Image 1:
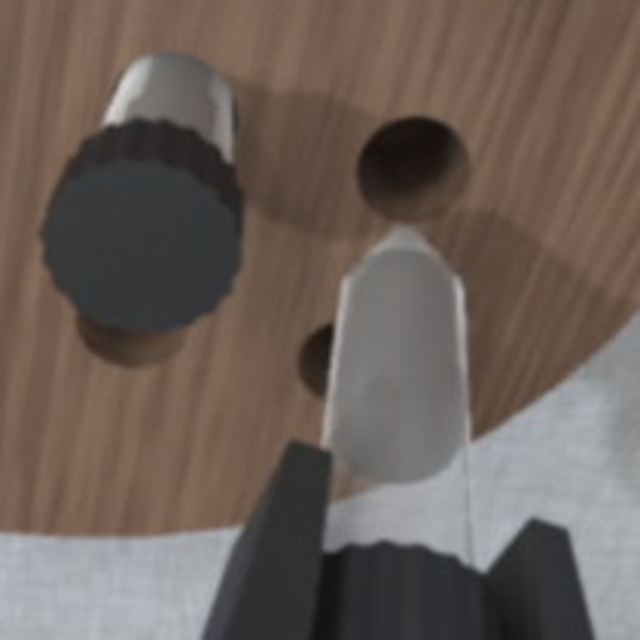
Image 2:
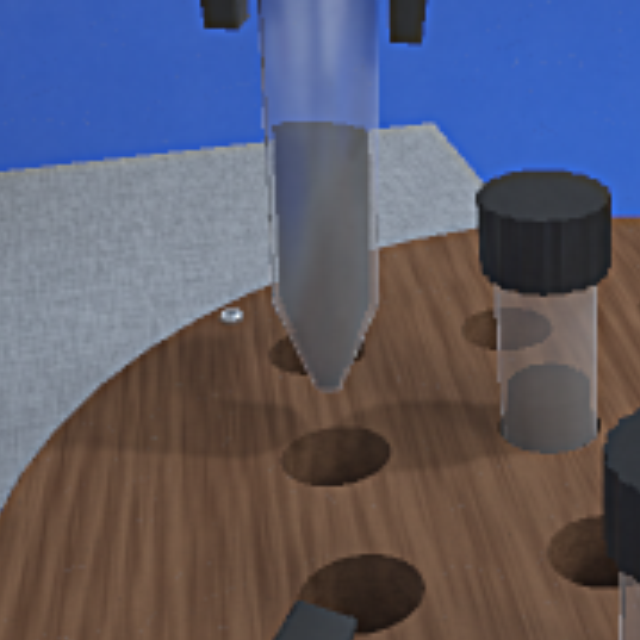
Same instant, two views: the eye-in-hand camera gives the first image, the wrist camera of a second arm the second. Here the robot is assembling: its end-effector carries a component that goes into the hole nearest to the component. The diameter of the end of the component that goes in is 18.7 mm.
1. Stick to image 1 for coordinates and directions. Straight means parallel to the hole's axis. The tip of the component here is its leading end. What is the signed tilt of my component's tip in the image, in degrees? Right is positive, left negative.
10.2°
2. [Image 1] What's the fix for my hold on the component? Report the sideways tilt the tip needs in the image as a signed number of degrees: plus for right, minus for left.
-10.2°
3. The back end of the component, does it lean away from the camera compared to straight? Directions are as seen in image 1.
Yes
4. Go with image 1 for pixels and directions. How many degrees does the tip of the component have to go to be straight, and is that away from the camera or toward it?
3.4°, away from the camera
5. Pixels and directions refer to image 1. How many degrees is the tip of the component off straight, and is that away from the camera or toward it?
3.4°, toward the camera
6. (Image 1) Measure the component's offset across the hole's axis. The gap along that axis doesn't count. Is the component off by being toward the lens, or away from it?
Away from the lens, 6.5 mm.
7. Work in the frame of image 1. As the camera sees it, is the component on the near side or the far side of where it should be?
the far side
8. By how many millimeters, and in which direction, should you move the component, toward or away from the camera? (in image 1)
6.5 mm toward the camera
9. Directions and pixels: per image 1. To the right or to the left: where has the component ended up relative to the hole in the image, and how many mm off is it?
To the left, 4.9 mm
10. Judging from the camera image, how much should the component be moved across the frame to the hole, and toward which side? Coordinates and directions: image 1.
4.9 mm toward the right
